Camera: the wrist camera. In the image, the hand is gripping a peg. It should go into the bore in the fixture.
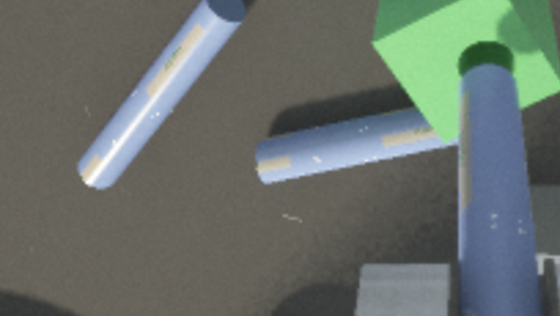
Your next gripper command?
It's lined up and straight, so push it straight in.
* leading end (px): (488, 89)
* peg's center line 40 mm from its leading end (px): (497, 262)
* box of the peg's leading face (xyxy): [458, 64, 518, 114]
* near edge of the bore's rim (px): (485, 40)
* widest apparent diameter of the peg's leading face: 60 px
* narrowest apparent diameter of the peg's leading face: 50 px
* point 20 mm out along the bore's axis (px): (490, 134)
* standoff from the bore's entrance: 7.7 mm
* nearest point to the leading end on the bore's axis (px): (488, 90)
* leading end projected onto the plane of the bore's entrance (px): (486, 65)
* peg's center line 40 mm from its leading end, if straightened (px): (496, 263)
